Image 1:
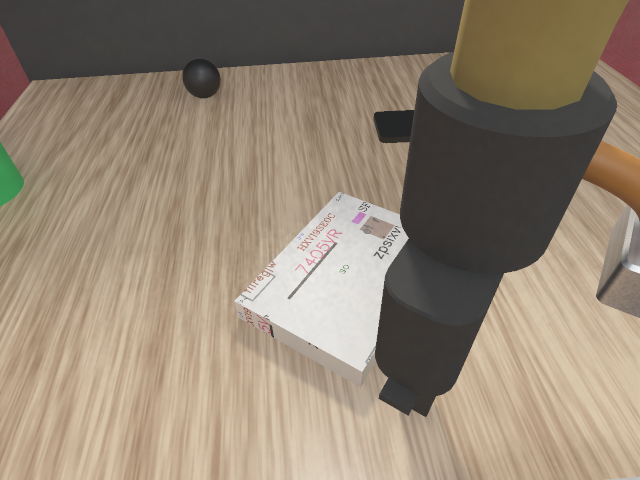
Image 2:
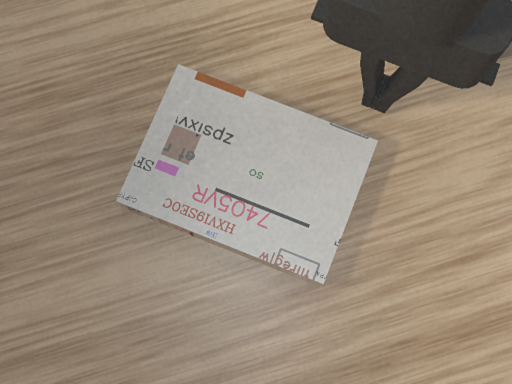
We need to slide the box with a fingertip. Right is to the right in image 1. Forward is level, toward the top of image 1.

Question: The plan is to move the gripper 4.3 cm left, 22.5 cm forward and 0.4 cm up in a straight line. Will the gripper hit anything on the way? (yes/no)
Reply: yes
